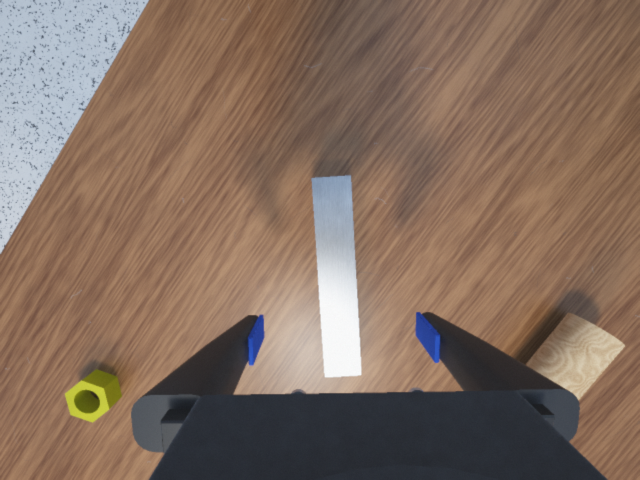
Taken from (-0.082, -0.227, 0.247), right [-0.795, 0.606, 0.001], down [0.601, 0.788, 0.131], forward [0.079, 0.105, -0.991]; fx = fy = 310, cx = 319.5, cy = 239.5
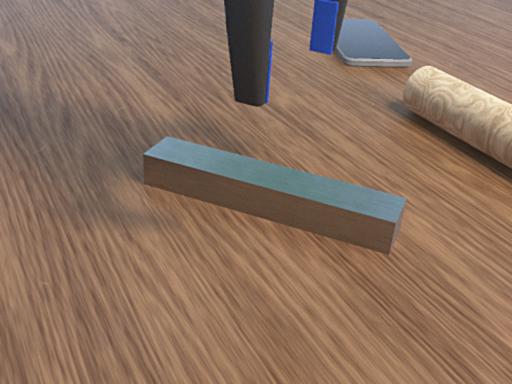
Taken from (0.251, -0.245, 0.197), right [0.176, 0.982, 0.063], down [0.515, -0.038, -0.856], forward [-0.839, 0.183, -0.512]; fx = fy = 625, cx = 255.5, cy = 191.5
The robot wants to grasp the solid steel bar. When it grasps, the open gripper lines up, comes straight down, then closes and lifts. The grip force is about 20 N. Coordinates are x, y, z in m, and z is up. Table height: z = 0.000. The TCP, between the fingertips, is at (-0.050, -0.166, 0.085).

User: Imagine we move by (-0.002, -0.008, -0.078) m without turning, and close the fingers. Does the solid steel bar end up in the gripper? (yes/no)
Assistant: yes

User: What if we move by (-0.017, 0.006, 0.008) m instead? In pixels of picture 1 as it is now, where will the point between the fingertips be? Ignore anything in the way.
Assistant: (374, 321)

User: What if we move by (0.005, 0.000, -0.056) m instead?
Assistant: (329, 297)

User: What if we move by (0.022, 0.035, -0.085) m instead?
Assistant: (337, 331)

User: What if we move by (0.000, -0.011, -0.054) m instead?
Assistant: (325, 282)

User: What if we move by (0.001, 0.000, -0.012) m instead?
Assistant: (337, 317)

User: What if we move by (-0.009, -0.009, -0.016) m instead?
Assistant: (340, 293)
